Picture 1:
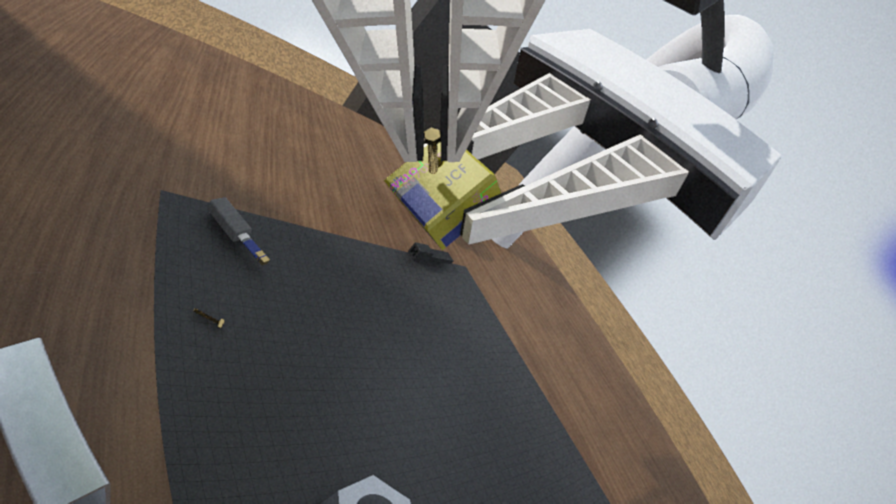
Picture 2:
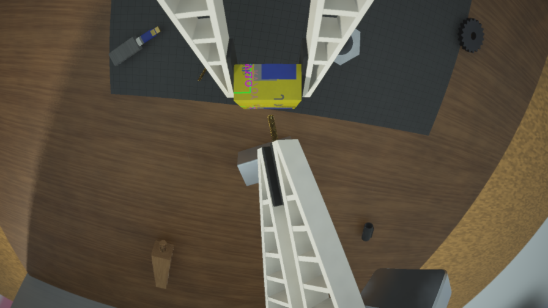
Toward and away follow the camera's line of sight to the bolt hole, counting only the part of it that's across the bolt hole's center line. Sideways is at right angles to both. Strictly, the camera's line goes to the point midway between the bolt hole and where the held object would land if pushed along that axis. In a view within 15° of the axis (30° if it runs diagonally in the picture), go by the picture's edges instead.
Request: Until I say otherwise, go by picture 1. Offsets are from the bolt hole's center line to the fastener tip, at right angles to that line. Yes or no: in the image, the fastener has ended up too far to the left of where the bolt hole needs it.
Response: Yes

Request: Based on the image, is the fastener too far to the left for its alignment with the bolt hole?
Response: Yes

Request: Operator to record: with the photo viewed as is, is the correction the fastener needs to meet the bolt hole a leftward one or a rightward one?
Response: Rightward

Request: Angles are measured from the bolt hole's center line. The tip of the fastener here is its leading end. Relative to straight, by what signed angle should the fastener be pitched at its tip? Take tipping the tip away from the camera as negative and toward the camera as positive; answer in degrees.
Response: +8°

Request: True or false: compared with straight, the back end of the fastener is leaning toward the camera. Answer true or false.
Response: true

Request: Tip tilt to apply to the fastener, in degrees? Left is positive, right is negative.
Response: -15°

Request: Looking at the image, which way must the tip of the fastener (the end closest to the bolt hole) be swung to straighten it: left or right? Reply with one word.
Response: right

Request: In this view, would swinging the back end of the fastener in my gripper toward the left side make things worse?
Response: No

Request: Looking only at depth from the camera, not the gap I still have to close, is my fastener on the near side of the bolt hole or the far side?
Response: It's on the near side.

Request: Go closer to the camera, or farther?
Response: Farther.
